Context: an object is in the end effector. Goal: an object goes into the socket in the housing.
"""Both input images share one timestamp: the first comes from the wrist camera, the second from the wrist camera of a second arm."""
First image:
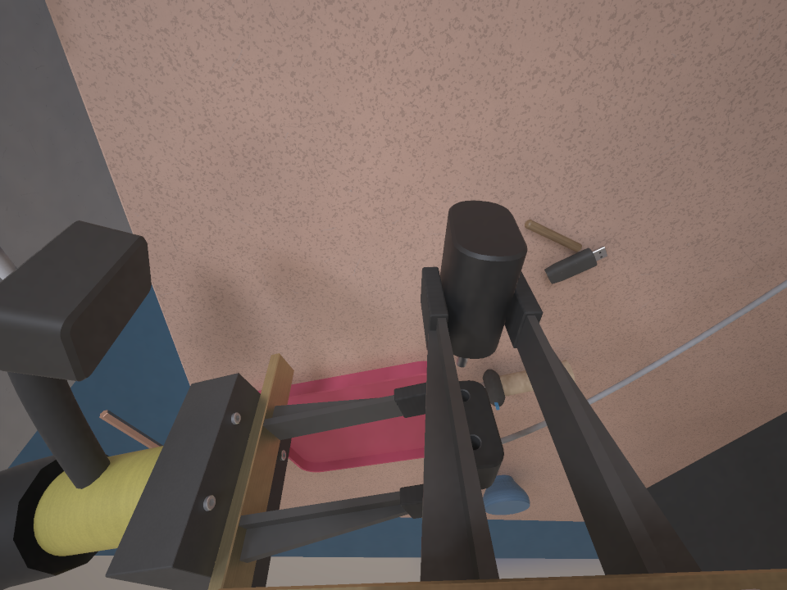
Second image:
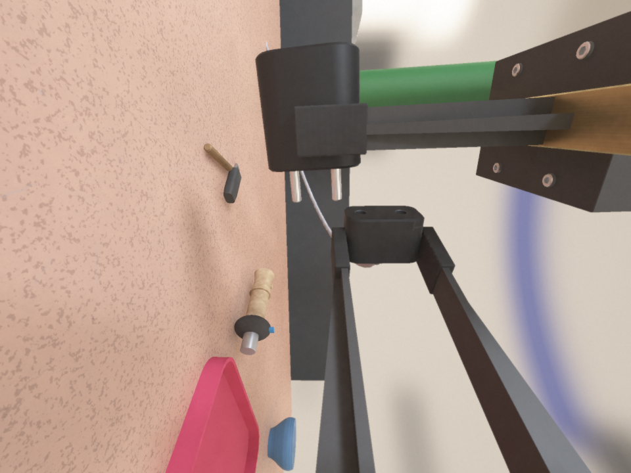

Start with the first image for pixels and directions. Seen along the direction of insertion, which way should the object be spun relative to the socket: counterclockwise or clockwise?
It should be spun counterclockwise.
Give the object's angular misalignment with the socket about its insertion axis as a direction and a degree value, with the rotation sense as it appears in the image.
clockwise 7 deg
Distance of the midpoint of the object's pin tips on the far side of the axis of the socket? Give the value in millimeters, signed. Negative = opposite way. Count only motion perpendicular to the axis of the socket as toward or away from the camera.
29
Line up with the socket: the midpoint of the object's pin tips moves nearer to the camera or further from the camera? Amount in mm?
nearer, 29 mm
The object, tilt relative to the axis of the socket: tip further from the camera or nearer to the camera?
nearer
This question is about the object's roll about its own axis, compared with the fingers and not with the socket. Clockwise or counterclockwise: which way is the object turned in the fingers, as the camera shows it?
clockwise
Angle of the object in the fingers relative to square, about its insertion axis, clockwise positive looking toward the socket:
+5°
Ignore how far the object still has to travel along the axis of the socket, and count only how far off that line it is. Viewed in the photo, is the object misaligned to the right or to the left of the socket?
Left
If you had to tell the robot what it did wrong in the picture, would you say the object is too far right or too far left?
I'd say it's too far left.
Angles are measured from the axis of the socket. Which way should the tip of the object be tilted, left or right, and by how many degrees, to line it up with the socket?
Right, 3 degrees
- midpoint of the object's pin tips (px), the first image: (459, 347)
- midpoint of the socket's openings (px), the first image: (467, 417)
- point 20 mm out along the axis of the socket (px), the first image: (473, 388)
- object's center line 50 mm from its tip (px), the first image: (480, 248)
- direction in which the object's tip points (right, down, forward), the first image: [-0.02, 0.78, 0.63]
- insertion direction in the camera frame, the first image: [0.05, 0.74, 0.67]
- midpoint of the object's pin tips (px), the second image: (316, 200)
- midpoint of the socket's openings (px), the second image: (381, 211)
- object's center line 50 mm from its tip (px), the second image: (308, 80)
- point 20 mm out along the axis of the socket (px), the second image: (385, 168)
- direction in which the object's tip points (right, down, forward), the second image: [0.07, 0.94, 0.34]
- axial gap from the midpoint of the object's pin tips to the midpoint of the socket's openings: 5 mm
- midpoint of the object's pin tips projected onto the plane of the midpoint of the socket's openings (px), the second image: (316, 210)
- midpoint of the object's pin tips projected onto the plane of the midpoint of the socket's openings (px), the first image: (458, 354)
